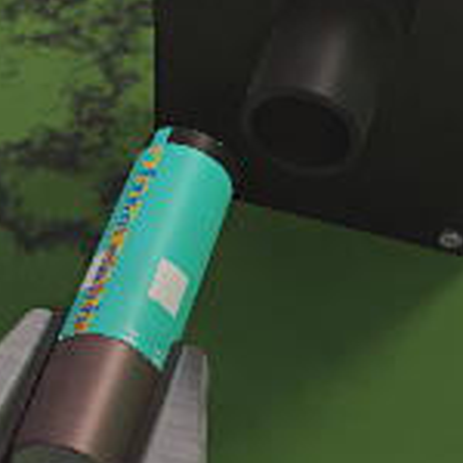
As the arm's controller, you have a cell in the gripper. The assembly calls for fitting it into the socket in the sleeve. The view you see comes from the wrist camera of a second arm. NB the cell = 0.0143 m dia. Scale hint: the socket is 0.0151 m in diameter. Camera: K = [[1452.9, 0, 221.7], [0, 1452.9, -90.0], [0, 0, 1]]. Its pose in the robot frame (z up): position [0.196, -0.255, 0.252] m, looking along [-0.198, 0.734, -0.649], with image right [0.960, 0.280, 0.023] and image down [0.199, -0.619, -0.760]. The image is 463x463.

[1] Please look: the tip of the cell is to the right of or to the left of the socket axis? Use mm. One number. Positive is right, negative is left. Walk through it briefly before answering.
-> Tip at [190, 160], socket at [300, 132]
Gap along the axis ≈ 10.3 mm
Pushed straight in, it lands at [211, 108]
Its miss has a component of 92.2 px left
Scale that way ≈ 6.85 px/mm
Offset = 92.2 / 6.85 = 13.5 mm
So: -13.5
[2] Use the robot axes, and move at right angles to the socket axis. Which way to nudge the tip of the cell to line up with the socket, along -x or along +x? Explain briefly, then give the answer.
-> Move right ≈ 13.5 mm, along [0.98, 0.00, -0.19]
Move to the far side ≈ -1.9 mm, along [-0.19, 0.00, -0.98]
x: 13.5 × 0.98 + -1.9 × -0.19 = 13.6 mm
So: +x
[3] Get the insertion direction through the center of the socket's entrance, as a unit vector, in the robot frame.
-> [0.00, 1.00, 0.00]
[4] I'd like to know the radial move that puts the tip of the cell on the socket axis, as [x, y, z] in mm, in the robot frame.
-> [13.6, 0.0, -0.7]
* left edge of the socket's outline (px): [252, 114]
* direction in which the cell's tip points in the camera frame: [0.28, -0.62, 0.74]
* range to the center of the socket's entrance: 21.4 cm
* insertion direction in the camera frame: [0.28, -0.62, 0.73]
